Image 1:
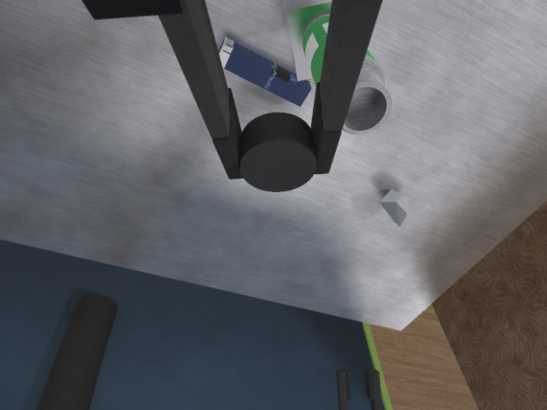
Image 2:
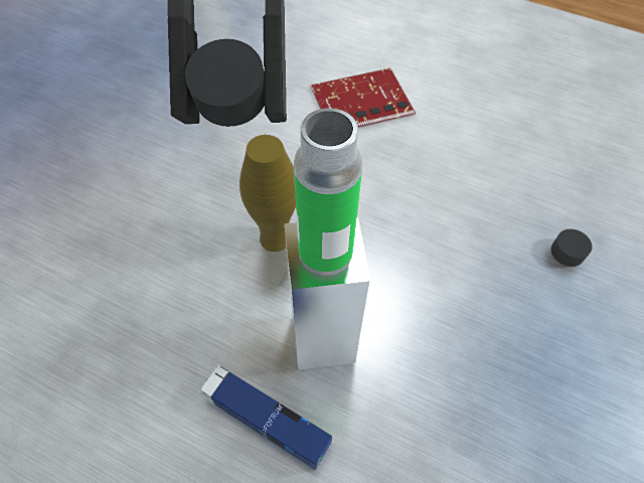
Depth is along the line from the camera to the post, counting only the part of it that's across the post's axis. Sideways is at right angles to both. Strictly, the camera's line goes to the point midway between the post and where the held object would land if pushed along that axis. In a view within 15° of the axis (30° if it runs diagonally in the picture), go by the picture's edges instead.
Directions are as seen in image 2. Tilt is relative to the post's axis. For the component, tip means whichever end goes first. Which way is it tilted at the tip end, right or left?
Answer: right
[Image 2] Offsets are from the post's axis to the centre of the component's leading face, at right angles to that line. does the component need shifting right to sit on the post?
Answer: yes
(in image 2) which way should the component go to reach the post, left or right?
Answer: right
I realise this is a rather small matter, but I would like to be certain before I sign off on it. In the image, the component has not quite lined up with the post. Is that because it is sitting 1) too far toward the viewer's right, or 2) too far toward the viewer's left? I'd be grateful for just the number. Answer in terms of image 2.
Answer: 2
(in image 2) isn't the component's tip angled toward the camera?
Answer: no
